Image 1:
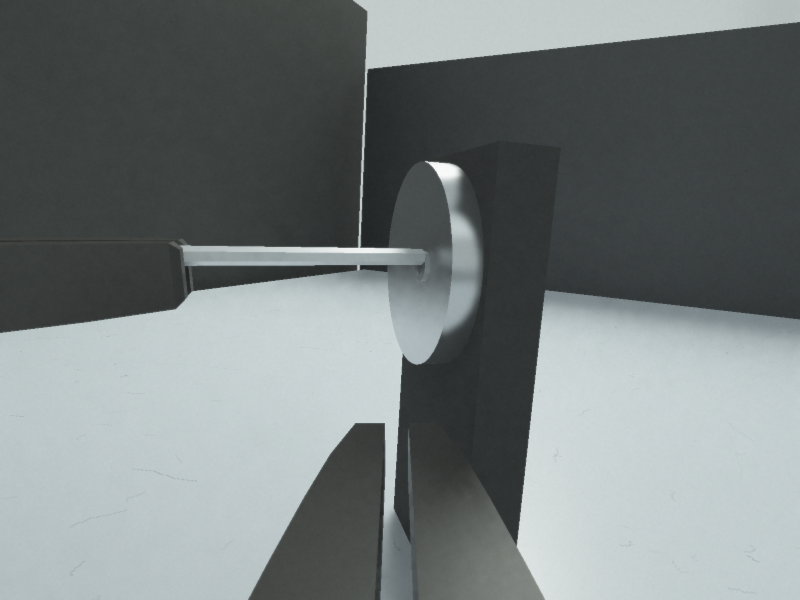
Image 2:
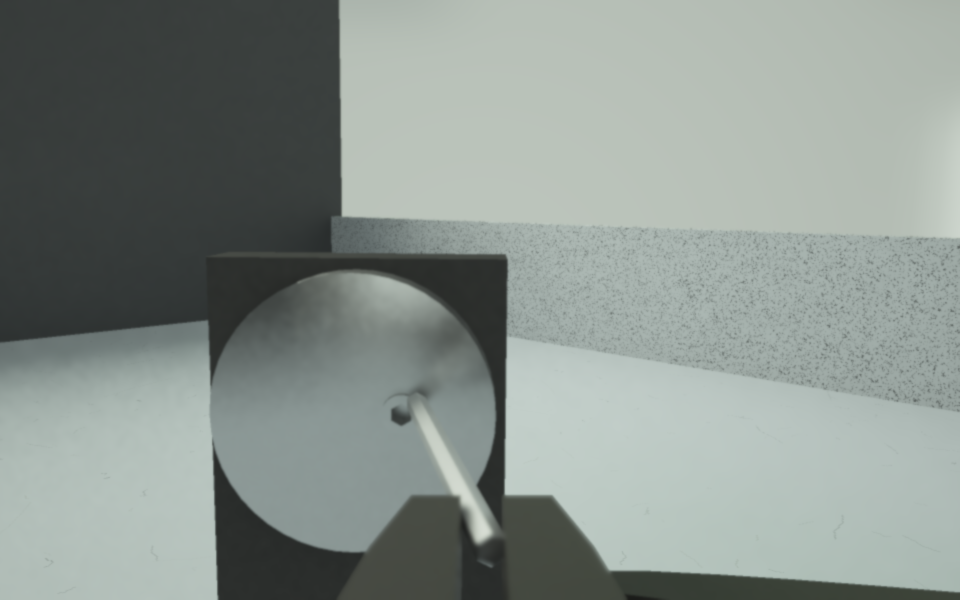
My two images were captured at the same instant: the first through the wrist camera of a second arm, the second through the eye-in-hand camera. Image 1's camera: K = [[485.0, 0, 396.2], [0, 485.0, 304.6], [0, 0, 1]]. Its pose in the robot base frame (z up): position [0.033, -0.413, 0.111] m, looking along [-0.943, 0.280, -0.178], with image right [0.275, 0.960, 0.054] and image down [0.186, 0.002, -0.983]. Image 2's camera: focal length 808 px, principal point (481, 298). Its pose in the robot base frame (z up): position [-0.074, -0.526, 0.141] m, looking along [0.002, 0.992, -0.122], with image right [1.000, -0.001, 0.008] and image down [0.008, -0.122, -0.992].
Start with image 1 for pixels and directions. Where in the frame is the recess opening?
(419, 266)
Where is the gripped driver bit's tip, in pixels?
(422, 256)
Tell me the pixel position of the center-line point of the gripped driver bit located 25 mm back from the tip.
(331, 256)
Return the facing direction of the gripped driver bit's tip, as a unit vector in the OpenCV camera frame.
[0.88, -0.04, 0.47]
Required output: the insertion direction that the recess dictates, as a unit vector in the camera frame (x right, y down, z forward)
[0.96, 0.00, 0.28]
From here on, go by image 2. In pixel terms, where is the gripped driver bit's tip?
(416, 402)
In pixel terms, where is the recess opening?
(401, 414)
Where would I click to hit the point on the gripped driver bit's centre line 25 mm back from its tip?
(435, 440)
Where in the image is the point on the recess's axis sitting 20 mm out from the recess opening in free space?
(389, 445)
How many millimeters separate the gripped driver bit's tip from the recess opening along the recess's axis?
0 mm
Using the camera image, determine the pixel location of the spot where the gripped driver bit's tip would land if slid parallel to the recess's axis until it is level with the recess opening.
(416, 401)
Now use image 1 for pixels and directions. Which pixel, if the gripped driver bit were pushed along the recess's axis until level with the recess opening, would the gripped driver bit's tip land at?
(424, 256)
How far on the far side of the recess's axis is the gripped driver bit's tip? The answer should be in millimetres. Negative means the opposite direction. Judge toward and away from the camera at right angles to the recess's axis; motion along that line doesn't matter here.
-3
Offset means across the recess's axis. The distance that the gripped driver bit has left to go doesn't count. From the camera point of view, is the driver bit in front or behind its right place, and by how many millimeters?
In front, 3 mm
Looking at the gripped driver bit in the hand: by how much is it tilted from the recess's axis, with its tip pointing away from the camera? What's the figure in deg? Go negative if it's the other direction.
+12
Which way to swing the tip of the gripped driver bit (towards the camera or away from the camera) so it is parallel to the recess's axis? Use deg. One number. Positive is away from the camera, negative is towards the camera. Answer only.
-12
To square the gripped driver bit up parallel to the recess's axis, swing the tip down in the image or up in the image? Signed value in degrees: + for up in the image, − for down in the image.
-1
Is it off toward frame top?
Yes
